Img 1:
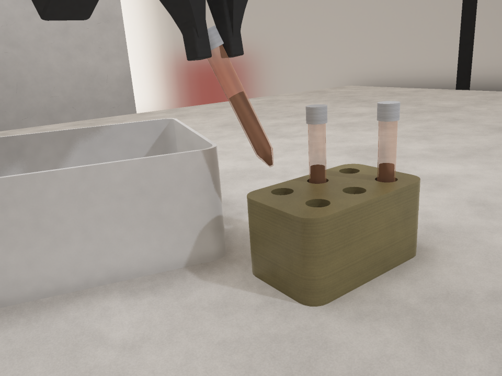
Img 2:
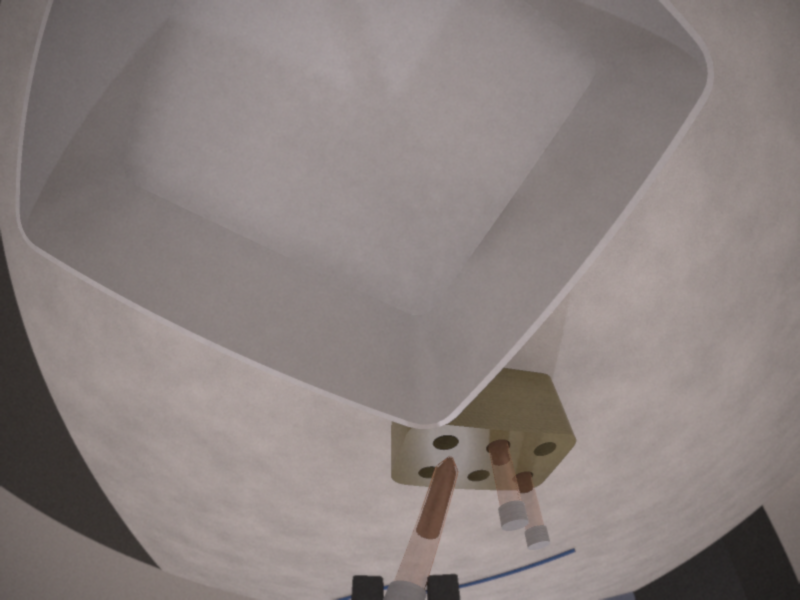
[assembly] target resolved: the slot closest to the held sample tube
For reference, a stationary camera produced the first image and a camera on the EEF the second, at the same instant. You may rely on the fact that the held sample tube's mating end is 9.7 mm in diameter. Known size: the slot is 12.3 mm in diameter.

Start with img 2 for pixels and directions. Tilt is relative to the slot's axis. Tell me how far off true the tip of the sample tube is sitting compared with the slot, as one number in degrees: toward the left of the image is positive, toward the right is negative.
-15°
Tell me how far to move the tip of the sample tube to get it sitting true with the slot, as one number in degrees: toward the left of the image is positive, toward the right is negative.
15°
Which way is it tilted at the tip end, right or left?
right
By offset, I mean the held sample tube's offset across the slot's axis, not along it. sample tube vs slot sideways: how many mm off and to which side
1.3 mm, right
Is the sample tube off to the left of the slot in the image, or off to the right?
It's off to the right.
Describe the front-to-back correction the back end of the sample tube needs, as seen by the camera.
Leaning away from the camera
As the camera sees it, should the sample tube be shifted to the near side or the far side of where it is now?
the far side
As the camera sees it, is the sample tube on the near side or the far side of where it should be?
the near side
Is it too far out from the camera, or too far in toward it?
Too far in toward the camera, 6.6 mm.
